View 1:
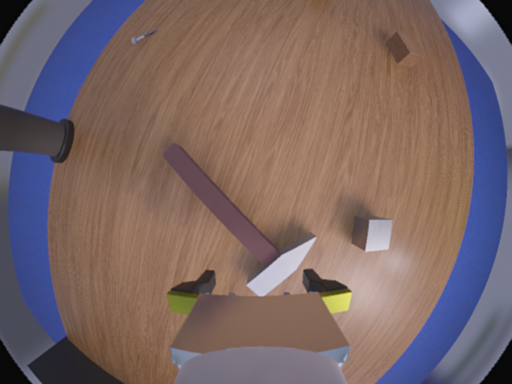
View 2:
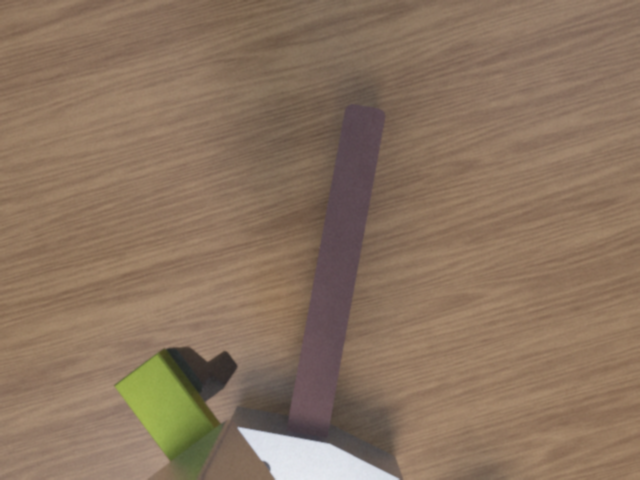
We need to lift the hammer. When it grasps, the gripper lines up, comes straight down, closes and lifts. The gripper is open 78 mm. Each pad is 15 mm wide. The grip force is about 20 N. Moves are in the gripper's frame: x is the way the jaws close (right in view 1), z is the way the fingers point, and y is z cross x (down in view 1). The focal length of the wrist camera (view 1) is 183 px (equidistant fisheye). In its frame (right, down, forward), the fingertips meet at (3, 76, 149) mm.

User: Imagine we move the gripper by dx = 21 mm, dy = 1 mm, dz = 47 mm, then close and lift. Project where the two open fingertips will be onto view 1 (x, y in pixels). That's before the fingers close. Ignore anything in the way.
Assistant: (243, 260) and (310, 258)

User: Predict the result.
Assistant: It's held firmly, and lifts cleanly.
